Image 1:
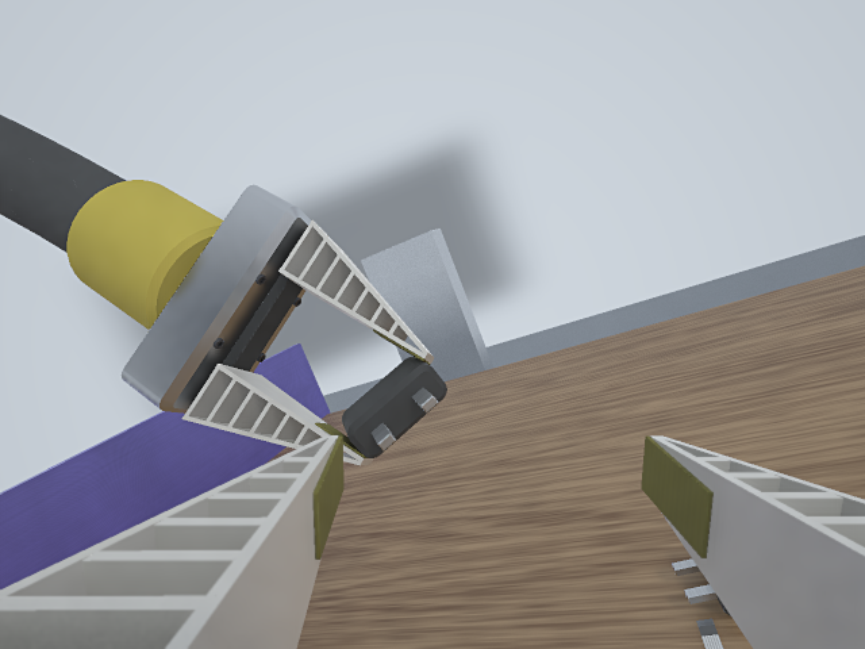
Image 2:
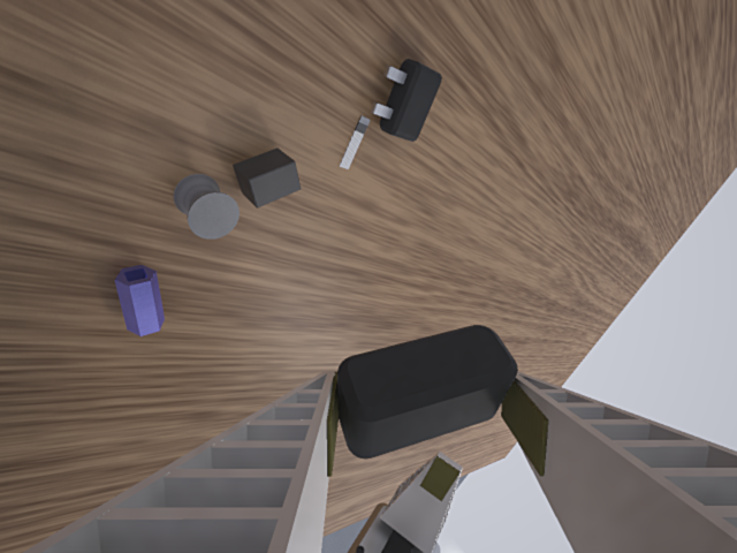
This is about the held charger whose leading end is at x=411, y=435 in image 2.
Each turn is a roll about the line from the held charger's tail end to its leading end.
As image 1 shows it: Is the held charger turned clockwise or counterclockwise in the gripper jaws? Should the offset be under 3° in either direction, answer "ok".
clockwise

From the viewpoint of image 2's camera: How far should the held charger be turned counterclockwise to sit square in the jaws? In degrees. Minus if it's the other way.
-18

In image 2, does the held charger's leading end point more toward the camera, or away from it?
away

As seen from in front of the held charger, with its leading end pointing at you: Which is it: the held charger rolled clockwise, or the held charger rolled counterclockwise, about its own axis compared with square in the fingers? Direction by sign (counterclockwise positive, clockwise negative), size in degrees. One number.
-18
